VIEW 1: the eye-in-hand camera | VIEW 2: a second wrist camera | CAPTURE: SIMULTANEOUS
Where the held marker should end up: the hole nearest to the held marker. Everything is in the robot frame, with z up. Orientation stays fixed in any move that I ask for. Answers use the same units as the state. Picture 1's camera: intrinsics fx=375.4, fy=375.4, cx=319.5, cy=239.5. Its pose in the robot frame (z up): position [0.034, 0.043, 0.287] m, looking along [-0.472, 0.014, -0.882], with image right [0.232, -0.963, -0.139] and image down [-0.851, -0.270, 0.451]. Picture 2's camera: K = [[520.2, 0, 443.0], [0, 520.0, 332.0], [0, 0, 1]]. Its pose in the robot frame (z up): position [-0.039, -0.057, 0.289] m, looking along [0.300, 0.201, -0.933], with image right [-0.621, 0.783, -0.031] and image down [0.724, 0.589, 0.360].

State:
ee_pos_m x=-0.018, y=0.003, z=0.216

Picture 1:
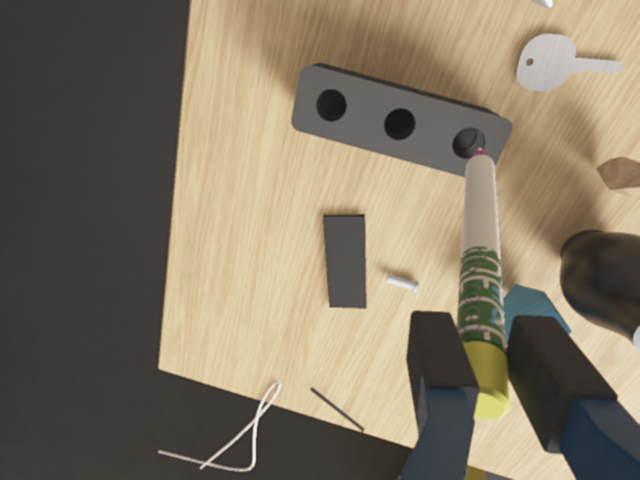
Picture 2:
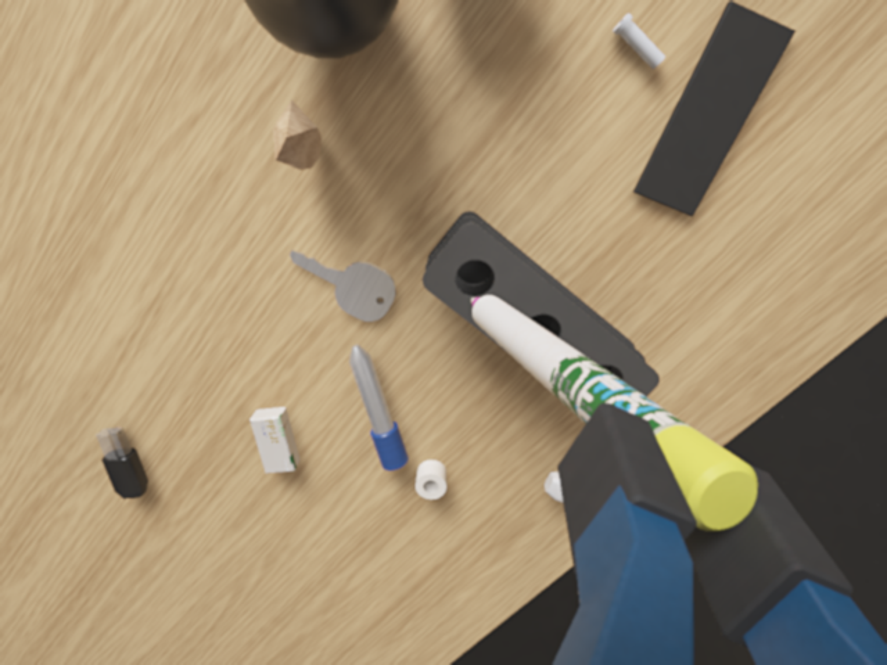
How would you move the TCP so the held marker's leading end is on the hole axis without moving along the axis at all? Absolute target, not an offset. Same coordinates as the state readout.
x=-0.020, y=0.003, z=0.216
